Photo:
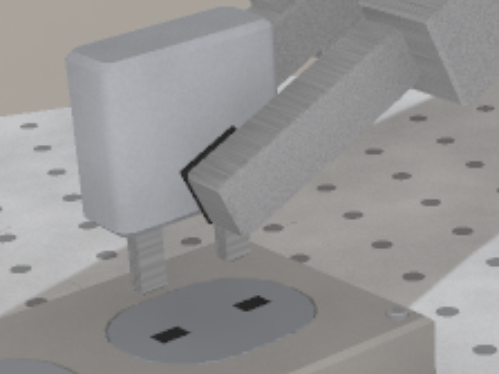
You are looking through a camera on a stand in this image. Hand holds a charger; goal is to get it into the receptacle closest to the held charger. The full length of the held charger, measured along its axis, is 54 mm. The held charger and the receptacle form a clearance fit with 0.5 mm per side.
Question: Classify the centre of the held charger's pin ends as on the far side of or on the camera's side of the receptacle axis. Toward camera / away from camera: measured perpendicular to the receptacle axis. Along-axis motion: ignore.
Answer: far side

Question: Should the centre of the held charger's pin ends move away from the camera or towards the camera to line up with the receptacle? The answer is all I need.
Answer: towards

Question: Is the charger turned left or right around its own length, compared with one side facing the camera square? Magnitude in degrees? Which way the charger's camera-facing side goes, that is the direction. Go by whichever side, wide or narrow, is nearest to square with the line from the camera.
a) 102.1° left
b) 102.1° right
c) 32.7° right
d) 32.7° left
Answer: c

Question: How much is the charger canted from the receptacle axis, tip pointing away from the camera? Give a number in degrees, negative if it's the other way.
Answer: 1.0

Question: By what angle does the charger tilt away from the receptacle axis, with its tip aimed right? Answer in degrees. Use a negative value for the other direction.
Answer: 1.6

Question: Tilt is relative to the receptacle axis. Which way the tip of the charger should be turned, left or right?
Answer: It should be turned to the left.

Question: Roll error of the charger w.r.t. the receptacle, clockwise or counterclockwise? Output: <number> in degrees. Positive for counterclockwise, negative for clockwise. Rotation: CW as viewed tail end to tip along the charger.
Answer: -2.2

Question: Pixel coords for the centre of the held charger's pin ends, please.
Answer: (192, 272)

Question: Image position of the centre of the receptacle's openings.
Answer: (211, 319)

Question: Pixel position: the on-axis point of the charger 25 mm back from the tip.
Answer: (182, 163)

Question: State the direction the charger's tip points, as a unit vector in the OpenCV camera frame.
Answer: [0.07, 0.94, 0.33]

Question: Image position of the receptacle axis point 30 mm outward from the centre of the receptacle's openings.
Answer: (203, 187)

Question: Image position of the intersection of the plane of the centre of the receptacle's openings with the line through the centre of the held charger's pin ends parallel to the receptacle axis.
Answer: (195, 311)
